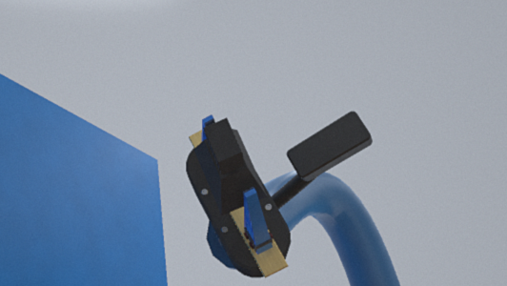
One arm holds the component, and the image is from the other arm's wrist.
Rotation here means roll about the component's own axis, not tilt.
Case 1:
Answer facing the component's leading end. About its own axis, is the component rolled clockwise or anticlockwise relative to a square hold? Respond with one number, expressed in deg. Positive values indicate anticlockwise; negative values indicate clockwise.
-5
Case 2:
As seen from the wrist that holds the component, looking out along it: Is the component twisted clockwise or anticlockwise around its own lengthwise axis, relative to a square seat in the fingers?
Anticlockwise
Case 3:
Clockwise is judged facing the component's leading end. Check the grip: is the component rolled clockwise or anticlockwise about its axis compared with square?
Clockwise
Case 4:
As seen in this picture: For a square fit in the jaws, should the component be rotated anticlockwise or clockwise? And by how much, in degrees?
Anticlockwise, 5 degrees
